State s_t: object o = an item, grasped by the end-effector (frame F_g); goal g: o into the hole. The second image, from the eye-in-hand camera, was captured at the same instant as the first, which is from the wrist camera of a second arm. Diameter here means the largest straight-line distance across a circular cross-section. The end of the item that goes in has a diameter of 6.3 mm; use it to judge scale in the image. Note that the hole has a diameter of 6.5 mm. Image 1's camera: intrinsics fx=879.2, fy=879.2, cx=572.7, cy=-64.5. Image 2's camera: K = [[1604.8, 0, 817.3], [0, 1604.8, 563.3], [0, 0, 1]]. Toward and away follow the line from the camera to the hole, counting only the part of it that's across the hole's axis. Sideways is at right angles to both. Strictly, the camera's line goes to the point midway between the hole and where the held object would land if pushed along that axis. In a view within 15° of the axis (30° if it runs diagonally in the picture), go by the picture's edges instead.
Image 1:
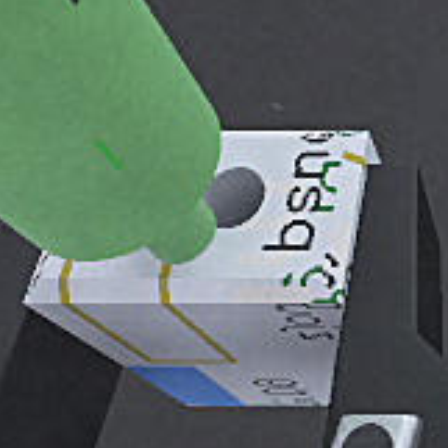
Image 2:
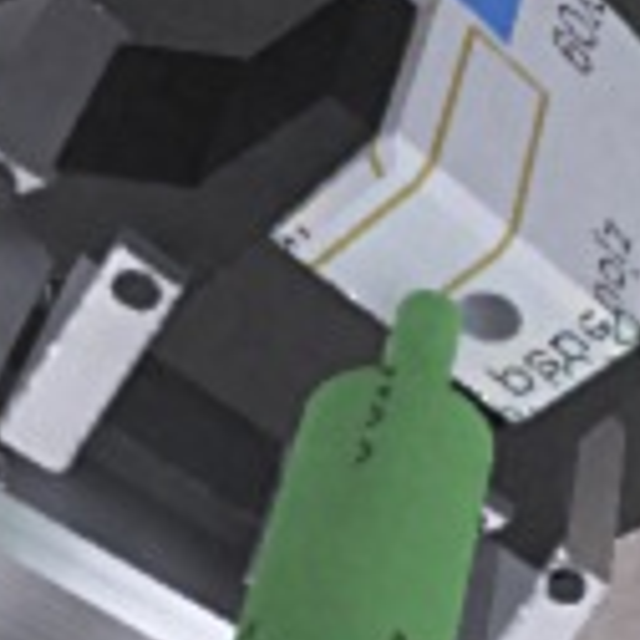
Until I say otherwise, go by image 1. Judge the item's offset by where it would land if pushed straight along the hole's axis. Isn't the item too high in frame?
No
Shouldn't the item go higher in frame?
Yes
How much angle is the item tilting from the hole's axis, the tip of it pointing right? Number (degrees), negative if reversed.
-1
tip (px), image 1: [184, 233]
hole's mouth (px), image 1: [232, 197]
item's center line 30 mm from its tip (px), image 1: [47, 82]
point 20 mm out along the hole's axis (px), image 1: [160, 102]
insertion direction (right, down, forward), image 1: [0.00, 0.63, 0.78]
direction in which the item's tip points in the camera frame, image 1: [-0.01, 0.63, 0.78]
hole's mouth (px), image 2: [488, 317]
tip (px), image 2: [431, 313]
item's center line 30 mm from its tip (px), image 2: [369, 552]
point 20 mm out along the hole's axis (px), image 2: [452, 467]
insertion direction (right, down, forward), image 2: [0.02, -0.75, 0.66]
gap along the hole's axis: 0.2 mm
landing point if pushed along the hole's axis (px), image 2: [431, 312]
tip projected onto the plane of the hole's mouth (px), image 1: [185, 234]
